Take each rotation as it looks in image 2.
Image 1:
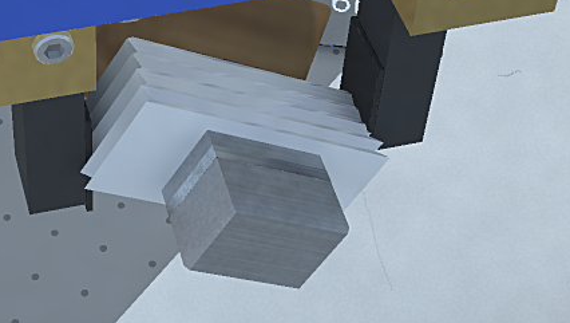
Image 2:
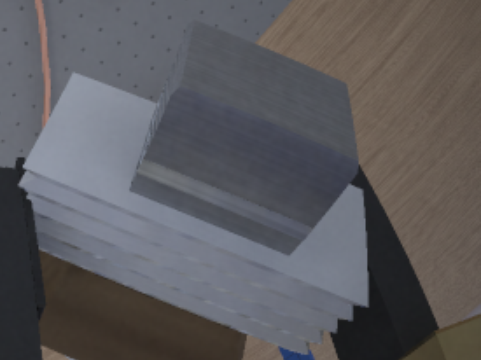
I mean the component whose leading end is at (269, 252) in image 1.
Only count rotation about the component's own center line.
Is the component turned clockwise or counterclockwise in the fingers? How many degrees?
29° clockwise
